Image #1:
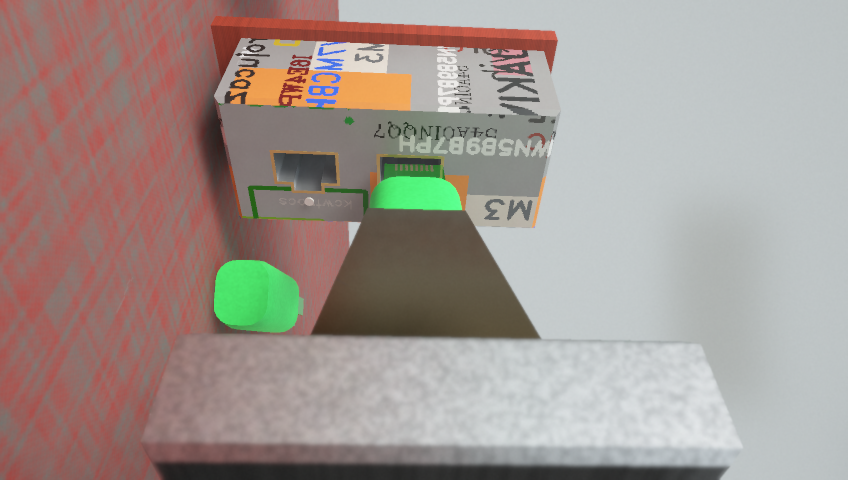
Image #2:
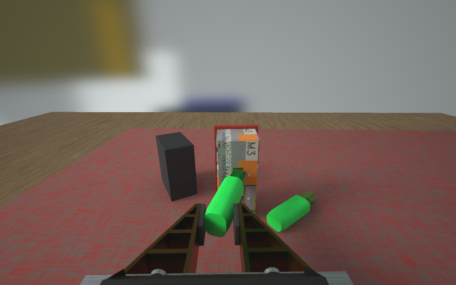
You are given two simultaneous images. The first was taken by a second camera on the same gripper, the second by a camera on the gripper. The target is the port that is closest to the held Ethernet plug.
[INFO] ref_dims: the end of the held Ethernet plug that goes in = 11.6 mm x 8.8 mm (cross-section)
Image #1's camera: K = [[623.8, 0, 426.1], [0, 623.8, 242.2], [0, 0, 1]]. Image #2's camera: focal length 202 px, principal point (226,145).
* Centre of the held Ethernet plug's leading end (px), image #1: (413,179)
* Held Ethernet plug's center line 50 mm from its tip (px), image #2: (216,222)
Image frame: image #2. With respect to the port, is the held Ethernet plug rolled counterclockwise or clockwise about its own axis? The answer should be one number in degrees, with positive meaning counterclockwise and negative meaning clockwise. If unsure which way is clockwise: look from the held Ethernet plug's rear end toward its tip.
0
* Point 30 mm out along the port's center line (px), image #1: (406,280)
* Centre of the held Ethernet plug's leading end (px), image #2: (238,175)
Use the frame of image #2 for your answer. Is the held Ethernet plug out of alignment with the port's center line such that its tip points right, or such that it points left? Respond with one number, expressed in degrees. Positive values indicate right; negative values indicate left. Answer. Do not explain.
17
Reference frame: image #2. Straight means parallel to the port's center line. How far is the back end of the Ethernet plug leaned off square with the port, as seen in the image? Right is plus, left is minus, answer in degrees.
-17°
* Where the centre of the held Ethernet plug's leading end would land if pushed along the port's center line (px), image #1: (413,173)
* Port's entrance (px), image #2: (237,175)
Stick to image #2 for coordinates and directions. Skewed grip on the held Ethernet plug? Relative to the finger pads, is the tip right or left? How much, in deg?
Right, 17°
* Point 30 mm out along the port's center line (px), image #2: (241,200)
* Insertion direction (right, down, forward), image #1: [0.00, -0.69, 0.72]
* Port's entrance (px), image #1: (410,172)
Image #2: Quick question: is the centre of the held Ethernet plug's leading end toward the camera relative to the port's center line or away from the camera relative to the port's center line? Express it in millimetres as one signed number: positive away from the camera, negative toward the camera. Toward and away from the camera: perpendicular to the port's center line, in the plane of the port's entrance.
-0.7
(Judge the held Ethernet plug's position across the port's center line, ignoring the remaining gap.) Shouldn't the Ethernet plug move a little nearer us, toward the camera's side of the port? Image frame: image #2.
No
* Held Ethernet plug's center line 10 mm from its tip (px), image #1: (414,198)
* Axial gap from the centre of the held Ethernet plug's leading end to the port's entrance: 2.1 mm
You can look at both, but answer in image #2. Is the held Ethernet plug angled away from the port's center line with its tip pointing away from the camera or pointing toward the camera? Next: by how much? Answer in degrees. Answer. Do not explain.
Away, 3°
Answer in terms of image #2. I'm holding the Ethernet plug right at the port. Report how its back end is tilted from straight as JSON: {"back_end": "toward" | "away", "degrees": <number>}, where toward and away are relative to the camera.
{"back_end": "toward", "degrees": 3}
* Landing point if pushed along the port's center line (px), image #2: (238,174)
